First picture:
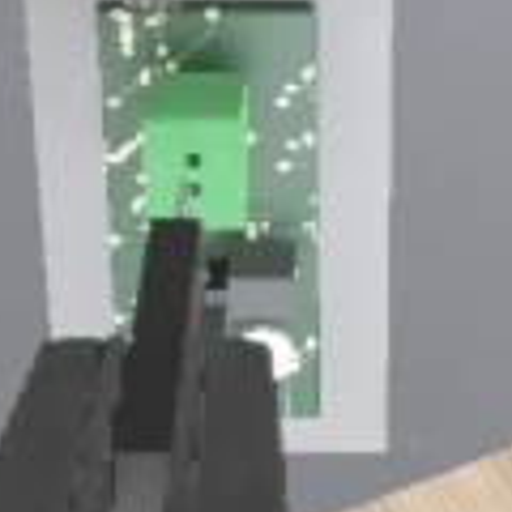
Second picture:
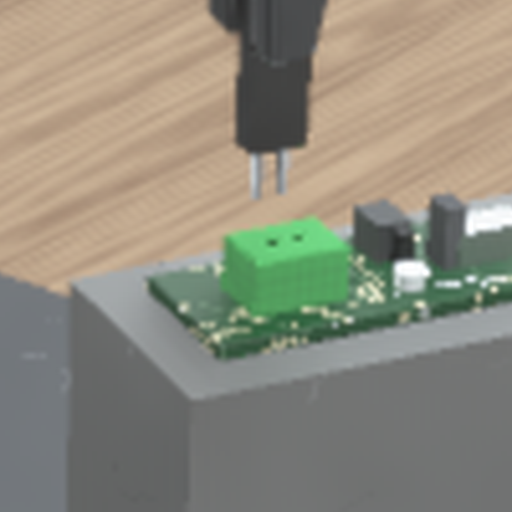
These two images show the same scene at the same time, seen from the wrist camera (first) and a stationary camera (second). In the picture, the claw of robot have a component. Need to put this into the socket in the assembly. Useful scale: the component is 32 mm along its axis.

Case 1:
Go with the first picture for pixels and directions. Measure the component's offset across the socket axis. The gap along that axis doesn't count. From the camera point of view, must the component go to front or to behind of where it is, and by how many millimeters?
To behind, 3 mm
